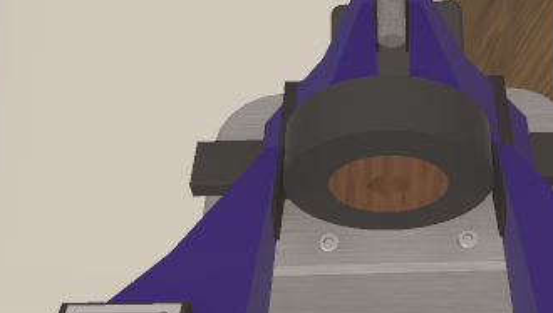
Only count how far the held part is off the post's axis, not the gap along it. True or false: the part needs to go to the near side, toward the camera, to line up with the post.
True
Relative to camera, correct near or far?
Near
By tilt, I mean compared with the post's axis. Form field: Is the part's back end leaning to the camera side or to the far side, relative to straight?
The back end leans 2° to the camera side.
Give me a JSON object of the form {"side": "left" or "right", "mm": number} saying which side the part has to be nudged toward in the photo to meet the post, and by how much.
{"side": "right", "mm": 1}
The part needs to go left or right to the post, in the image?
Right
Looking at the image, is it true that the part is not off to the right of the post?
Yes
